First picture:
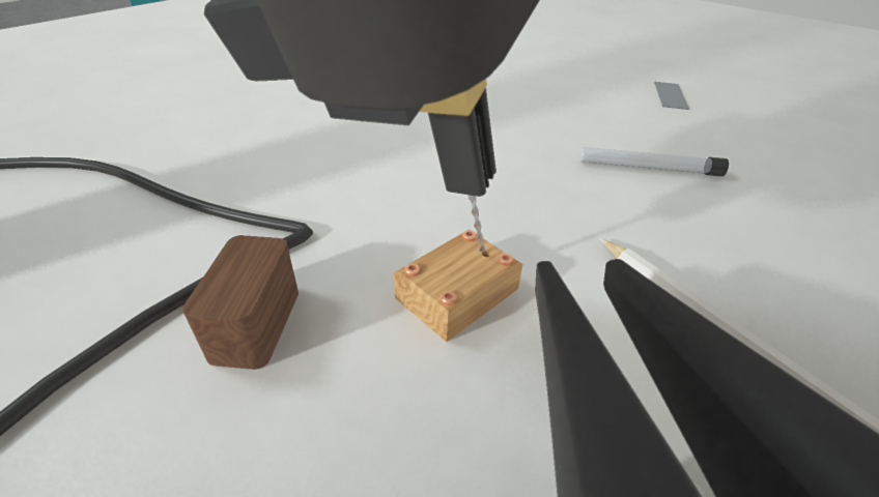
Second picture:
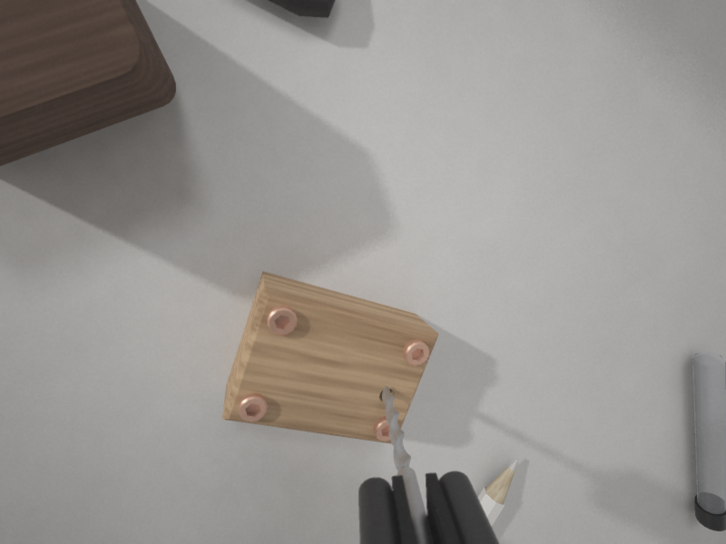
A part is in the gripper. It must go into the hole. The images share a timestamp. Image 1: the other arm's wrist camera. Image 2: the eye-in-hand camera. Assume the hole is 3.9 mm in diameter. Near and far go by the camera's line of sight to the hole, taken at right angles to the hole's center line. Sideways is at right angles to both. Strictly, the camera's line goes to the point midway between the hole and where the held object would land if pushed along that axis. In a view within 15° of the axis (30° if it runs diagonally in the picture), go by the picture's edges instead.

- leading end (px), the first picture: [482, 250]
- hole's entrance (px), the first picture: [486, 254]
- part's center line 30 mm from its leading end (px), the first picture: [472, 201]
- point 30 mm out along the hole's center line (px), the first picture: [493, 196]
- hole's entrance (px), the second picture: [386, 395]
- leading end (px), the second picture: [387, 391]
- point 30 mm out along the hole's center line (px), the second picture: [441, 485]
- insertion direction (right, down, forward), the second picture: [-0.27, -0.24, 0.93]
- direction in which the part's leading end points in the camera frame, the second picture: [-0.04, -0.13, 0.99]
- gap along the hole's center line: 1.4 mm
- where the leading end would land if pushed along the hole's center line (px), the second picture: [385, 388]
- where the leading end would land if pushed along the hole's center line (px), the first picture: [481, 253]
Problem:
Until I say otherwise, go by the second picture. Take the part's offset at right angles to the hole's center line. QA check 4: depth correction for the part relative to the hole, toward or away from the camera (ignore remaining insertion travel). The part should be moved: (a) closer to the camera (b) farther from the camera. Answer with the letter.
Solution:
b
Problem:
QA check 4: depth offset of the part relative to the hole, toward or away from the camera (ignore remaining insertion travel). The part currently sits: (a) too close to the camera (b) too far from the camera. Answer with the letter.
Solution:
a
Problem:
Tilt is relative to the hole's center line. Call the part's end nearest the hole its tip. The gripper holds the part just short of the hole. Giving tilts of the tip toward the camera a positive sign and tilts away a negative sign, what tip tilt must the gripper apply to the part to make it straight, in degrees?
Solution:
+13°
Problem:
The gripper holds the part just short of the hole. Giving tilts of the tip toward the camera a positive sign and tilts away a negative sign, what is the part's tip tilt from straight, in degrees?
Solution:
-13°
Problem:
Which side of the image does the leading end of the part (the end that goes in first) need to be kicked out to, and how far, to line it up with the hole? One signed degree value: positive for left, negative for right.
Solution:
8°
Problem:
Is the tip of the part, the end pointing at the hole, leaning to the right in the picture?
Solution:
Yes
